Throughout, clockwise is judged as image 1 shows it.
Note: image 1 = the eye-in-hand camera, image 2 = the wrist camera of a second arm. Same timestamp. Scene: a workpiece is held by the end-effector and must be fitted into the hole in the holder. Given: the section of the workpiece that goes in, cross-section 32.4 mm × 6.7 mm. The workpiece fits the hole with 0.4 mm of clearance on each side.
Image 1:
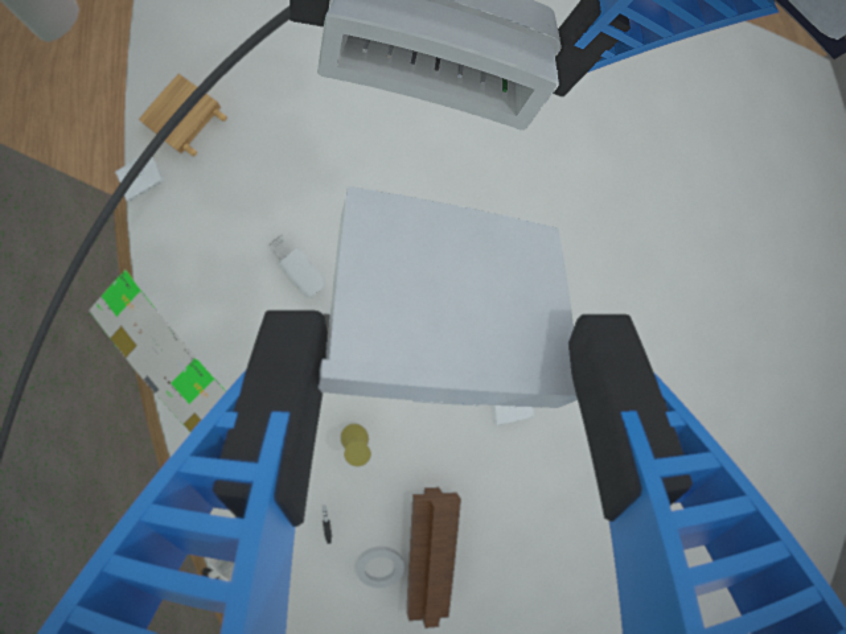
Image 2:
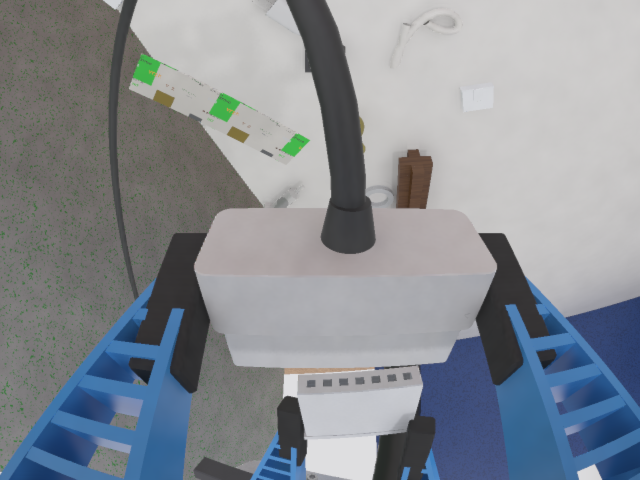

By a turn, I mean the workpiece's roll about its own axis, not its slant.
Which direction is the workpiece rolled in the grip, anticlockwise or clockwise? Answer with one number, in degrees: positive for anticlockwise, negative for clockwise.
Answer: -15.5
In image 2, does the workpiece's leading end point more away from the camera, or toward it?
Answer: toward
